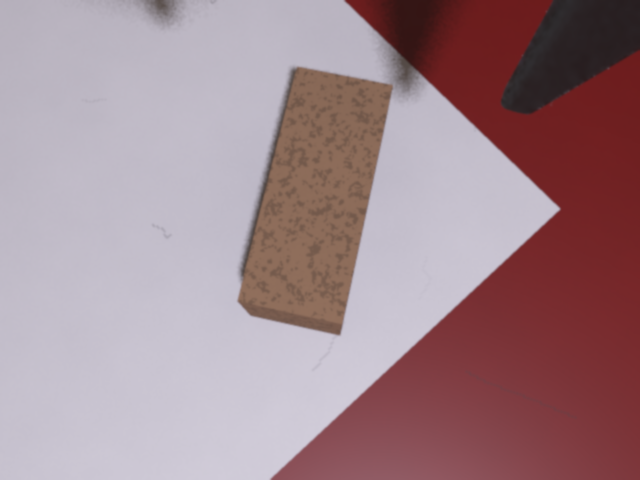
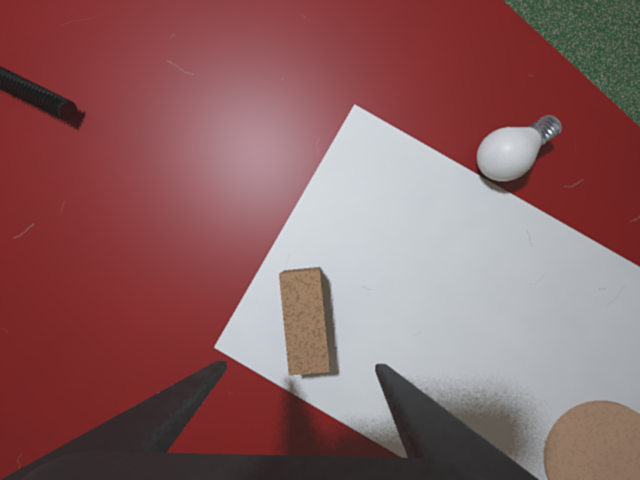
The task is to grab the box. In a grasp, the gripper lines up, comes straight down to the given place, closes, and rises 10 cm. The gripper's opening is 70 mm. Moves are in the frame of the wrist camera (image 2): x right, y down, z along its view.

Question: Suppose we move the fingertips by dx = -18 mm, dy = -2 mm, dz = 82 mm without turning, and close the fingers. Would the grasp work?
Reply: Yes
